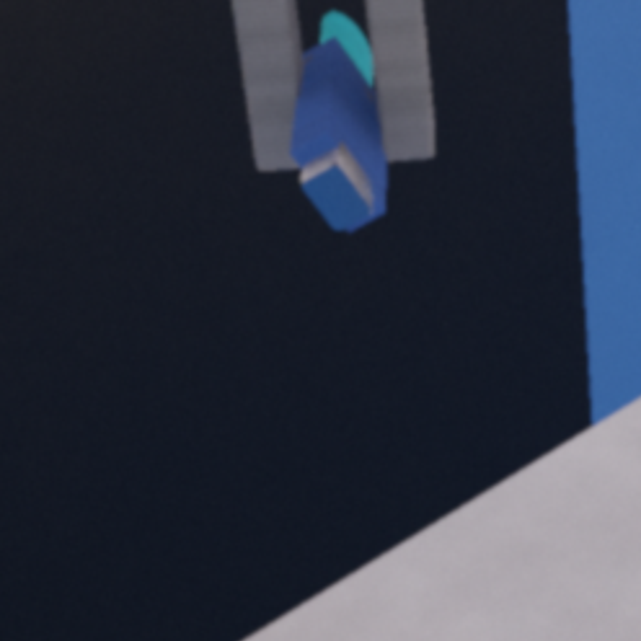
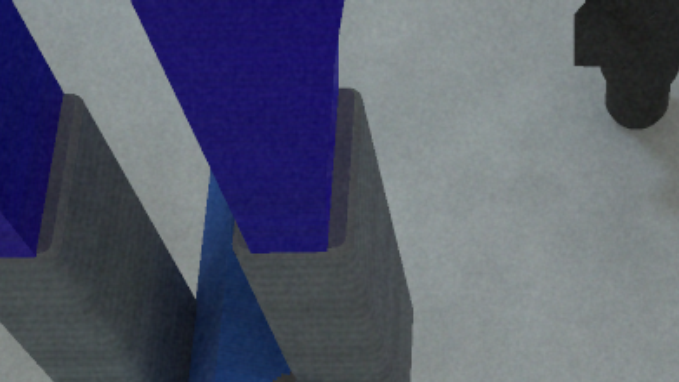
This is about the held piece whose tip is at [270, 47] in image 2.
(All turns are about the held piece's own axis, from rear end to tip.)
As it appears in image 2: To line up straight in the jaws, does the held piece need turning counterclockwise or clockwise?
Counterclockwise

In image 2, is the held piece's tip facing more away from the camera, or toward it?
Away
